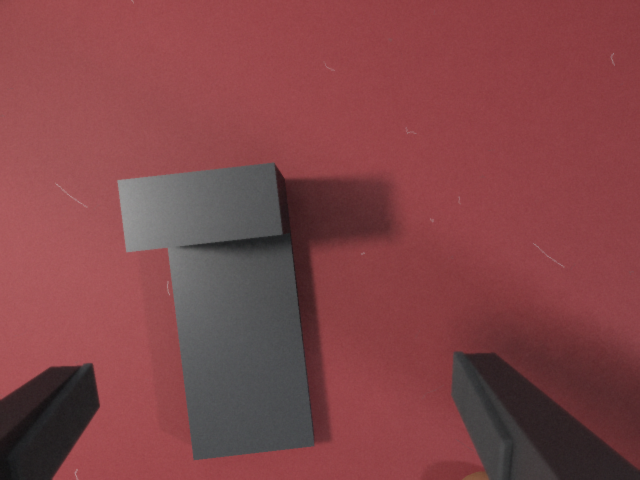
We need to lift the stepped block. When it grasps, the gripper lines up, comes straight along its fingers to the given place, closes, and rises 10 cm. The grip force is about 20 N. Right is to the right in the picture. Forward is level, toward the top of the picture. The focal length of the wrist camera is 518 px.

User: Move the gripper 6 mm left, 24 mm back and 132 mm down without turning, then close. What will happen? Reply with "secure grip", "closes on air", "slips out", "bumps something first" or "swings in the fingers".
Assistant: closes on air

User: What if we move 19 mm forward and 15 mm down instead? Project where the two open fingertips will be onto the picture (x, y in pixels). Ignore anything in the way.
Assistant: [121, 288] and [436, 279]

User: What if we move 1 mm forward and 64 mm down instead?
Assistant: [175, 325] and [403, 318]

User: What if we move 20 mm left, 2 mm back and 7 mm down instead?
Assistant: [25, 382] and [359, 372]

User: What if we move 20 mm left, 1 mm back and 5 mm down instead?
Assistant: [19, 383] and [359, 372]

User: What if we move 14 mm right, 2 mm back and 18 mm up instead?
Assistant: [132, 423] and [551, 410]
